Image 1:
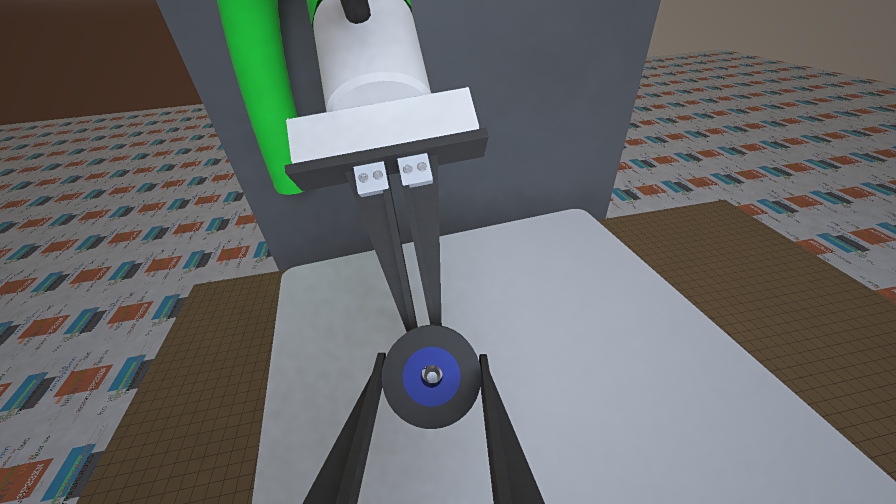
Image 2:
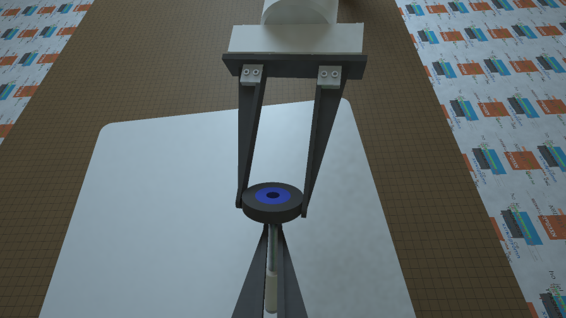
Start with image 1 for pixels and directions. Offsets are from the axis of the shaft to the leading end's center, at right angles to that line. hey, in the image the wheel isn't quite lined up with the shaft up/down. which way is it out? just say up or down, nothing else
up
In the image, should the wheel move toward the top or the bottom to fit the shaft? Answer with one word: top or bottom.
bottom
